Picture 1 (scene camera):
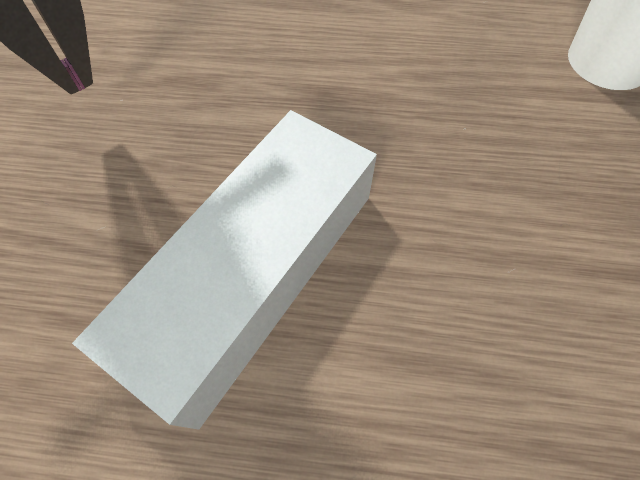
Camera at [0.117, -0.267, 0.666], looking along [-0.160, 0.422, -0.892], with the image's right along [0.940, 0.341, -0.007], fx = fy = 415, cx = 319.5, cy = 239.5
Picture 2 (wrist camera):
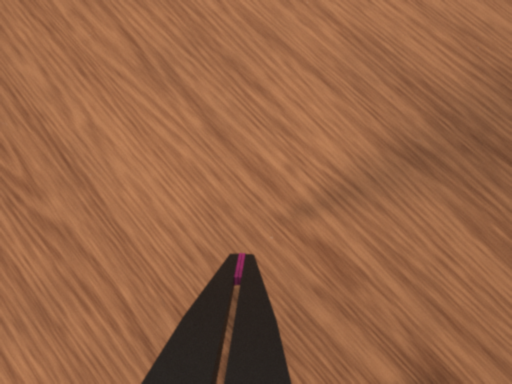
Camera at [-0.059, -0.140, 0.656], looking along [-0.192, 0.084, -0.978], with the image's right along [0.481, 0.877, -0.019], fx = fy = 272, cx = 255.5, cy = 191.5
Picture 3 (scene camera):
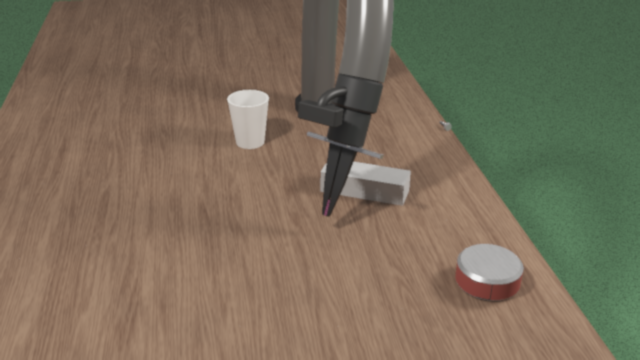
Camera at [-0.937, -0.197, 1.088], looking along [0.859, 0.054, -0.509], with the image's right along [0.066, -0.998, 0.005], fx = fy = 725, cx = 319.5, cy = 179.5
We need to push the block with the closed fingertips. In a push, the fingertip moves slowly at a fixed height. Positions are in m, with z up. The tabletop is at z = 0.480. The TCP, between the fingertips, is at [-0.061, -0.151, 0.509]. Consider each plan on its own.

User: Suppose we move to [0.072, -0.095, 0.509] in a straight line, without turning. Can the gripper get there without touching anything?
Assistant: Yes.

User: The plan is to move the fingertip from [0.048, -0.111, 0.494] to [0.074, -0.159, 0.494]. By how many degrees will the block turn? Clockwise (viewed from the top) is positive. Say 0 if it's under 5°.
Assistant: 16

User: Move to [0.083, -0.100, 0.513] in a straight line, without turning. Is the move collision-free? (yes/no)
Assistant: yes

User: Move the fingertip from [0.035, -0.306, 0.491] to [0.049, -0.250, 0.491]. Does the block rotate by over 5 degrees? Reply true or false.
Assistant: false

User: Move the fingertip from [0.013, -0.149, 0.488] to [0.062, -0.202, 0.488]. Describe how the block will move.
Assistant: It slides, and turns clockwise by about 15° (seen from above).

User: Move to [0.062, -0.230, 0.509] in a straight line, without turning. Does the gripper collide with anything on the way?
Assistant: Yes

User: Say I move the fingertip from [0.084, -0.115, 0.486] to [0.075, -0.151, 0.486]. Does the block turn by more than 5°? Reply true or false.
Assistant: false

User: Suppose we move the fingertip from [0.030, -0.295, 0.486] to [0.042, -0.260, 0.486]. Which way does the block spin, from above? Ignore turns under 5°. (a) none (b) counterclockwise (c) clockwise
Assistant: a

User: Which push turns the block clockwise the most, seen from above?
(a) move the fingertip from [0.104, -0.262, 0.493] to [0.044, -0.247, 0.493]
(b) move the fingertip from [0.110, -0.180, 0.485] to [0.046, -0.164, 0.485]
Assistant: (a)

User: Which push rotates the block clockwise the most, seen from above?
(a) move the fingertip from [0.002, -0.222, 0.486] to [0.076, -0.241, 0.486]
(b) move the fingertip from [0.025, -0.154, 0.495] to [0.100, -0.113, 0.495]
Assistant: (b)

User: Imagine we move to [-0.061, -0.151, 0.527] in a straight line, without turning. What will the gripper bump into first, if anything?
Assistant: Nothing
